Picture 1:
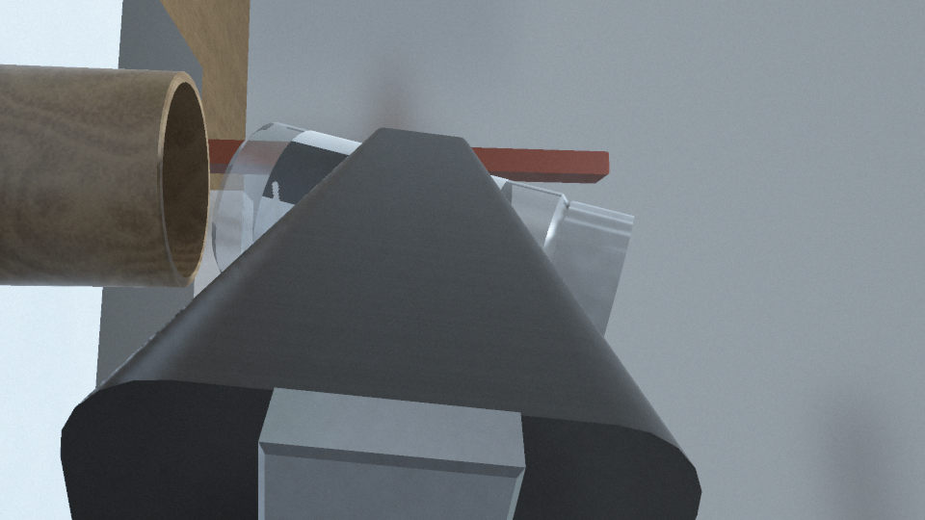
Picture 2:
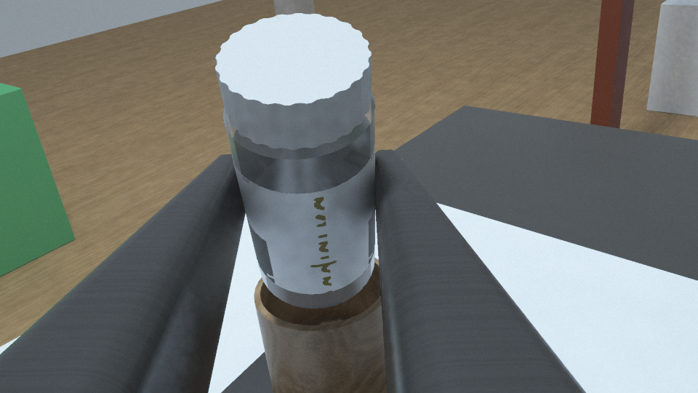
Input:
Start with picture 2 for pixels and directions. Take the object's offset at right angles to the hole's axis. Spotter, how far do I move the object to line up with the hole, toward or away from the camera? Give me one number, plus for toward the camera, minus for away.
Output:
-8.6 mm
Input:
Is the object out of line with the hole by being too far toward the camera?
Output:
Yes
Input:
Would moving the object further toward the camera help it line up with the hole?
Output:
No
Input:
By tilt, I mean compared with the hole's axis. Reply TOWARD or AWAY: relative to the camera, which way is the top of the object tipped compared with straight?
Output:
TOWARD
